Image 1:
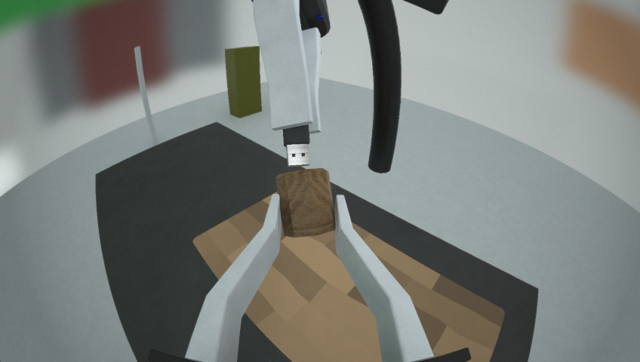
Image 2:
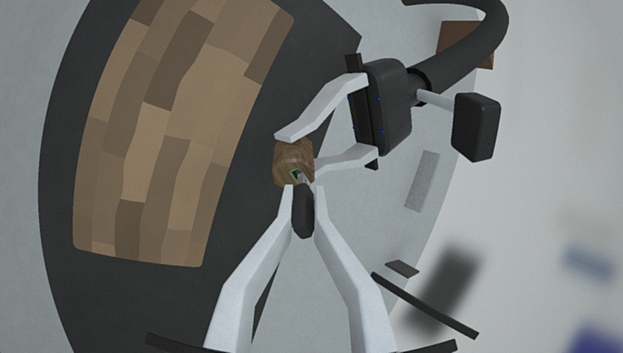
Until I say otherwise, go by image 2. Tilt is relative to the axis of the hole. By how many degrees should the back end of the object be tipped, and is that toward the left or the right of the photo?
3°, toward the right.
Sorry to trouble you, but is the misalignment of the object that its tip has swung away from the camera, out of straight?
Yes
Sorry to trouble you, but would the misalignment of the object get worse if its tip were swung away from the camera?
Yes
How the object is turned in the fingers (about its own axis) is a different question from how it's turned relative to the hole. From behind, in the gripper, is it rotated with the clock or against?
against
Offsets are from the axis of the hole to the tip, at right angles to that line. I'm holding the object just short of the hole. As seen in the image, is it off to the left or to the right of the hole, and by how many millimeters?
To the right, 4.1 mm
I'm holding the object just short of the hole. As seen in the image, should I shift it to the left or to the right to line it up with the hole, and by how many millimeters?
To the left, 4.1 mm
